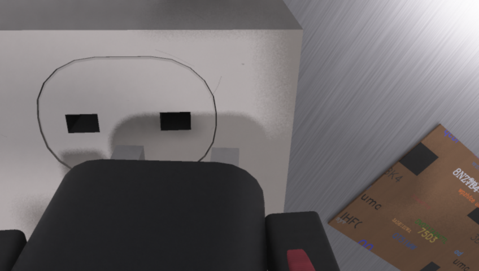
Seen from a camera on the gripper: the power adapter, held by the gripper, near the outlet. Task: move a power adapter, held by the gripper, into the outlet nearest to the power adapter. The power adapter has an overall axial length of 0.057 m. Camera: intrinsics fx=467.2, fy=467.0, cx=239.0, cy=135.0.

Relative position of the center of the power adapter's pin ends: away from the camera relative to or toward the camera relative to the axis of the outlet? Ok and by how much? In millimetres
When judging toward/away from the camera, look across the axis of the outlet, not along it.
away, 2 mm

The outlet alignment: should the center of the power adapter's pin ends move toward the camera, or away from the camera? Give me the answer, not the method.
toward

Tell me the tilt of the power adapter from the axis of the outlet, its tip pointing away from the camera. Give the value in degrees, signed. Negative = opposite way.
-1.3

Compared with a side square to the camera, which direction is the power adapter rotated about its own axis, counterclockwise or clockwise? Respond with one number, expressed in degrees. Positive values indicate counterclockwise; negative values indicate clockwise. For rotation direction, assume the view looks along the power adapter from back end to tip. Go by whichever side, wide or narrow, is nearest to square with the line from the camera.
13.6

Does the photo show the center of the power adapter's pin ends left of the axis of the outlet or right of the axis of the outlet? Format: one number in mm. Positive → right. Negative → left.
12

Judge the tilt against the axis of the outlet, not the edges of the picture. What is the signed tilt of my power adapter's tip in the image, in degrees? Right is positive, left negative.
7.3°

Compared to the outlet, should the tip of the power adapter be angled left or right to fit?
Left.

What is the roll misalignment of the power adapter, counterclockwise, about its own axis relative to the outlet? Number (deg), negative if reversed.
1.0

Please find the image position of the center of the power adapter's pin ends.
(178, 152)

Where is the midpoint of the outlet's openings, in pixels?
(129, 122)

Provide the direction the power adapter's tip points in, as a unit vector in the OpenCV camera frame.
[0.02, -0.52, 0.85]

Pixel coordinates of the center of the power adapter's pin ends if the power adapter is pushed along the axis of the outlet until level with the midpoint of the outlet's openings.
(178, 133)

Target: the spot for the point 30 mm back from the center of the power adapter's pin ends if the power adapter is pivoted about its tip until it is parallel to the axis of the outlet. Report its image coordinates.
(178, 244)

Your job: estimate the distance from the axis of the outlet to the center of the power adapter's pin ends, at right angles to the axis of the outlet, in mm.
12 mm
